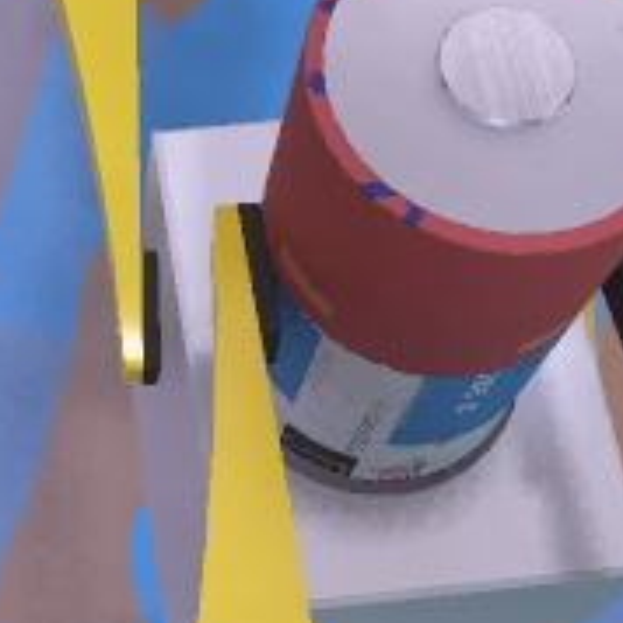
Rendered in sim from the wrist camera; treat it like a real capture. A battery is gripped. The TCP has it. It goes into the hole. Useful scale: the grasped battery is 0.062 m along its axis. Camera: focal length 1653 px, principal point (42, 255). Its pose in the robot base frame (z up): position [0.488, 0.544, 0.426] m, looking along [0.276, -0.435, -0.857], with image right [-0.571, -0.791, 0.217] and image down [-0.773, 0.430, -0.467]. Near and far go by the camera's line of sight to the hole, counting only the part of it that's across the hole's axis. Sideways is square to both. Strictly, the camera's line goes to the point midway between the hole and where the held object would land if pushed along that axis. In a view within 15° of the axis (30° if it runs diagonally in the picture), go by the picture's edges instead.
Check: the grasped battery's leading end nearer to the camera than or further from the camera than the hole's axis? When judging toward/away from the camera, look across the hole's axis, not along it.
nearer

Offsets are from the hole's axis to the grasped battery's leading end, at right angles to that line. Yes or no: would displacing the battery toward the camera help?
No
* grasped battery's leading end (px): (370, 345)
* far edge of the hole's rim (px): (427, 230)
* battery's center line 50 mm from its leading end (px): (472, 136)
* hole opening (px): (368, 349)
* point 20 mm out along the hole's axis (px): (402, 281)
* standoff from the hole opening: 4.1 mm

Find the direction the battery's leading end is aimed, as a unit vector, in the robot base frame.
[-0.07, -0.21, -0.97]

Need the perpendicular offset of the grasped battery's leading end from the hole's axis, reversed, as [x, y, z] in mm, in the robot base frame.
[0.5, -1.2, 0.2]

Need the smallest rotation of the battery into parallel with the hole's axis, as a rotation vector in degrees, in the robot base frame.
[0, 0, 0]
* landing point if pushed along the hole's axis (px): (363, 358)

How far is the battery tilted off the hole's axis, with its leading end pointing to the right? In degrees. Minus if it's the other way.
0
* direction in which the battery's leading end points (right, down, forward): [0.00, 0.42, 0.91]
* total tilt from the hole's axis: 0°
